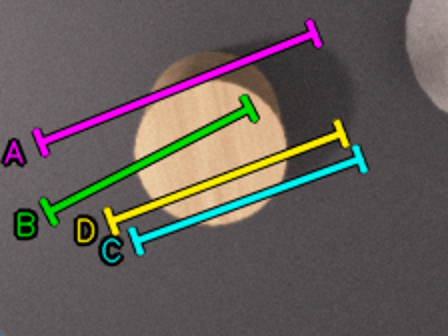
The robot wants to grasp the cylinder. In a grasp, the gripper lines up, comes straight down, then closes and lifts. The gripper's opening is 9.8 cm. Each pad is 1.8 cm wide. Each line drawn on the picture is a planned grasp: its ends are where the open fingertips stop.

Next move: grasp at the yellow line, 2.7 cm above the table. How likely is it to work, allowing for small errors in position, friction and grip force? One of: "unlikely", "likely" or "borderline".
likely
